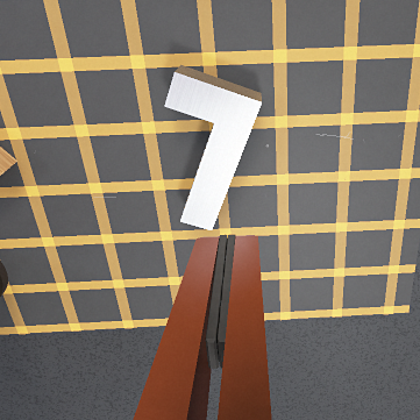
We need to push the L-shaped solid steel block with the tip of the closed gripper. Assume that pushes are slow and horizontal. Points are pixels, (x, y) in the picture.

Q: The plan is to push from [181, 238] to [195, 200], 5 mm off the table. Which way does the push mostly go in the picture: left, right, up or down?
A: up

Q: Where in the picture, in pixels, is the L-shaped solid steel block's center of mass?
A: [214, 143]

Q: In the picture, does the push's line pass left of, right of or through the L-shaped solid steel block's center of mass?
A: Through it

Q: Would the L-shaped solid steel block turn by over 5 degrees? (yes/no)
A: no
